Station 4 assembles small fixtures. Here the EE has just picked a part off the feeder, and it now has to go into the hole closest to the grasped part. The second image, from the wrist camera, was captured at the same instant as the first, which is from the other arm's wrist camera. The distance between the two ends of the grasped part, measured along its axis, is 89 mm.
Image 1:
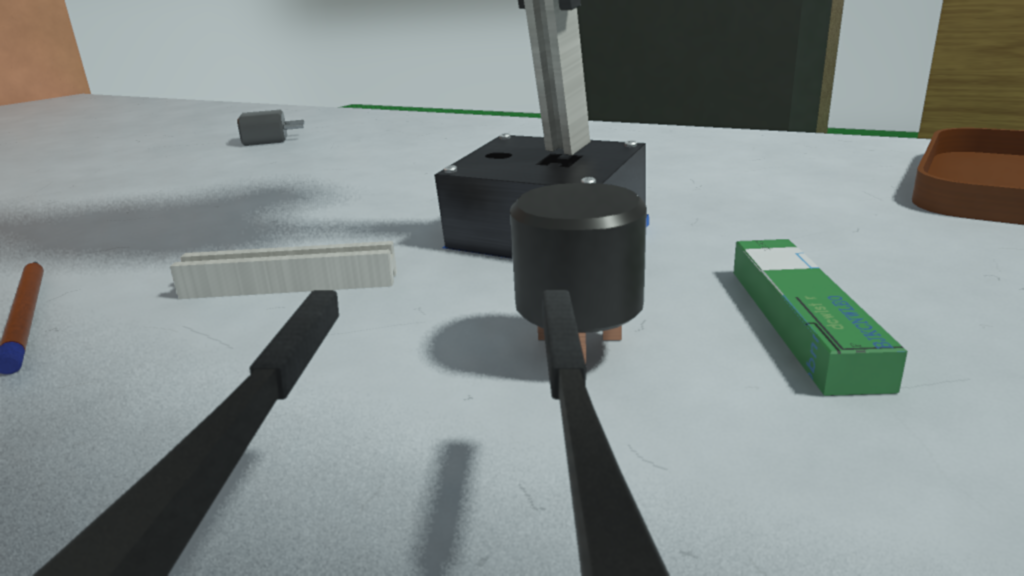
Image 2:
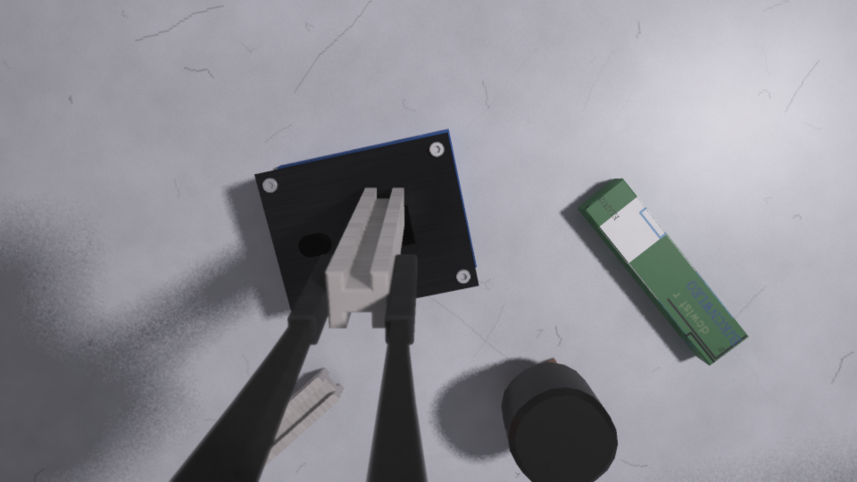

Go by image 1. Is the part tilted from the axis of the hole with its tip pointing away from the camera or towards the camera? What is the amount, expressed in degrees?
away, 7°
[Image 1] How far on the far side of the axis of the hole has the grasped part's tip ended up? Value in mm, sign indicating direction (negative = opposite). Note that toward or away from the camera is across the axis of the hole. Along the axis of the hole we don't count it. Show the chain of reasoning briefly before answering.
Tip at (568, 146), hole at (559, 160)
Gap along the axis ≈ 3.1 mm
Pushed straight in, it lands at (568, 153)
Its miss has a component of 6.1 px away from the camera
Scale that way ≈ 0.68 px/mm
Offset = 6.1 / 0.68 = 9.0 mm
Answer: +9.0
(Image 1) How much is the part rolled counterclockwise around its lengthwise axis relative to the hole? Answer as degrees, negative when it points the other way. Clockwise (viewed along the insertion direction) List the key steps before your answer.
Across its tip, its midline runs from (556, 144) to (580, 149)
Matched to the hole, that would run from (554, 146) to (581, 147)
So it's rolled about 12° clockwise
Answer: -12
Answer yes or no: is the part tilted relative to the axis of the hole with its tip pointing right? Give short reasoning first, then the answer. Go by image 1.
Tip at (568, 146)
50 mm back along its center line: (554, 37)
If it were straight, that would be at (561, 33)
The difference has a component of 7.5 px left
At about 2.38 px/mm, that's 7.5 / 2.38 = 3.2 mm
Its tail end leans asin(3.2 / 50) = 4° that way, so its tip points right
Answer: yes
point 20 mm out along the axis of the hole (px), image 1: (556, 116)
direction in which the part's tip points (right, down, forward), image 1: [0.16, 0.82, 0.56]
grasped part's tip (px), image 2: (385, 205)
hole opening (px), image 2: (391, 229)
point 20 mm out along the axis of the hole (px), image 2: (386, 238)
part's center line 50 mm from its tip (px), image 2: (373, 247)
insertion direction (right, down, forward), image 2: [0.02, -0.19, 0.98]
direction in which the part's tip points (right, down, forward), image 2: [0.00, -0.32, 0.95]
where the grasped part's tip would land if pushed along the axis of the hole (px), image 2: (386, 204)
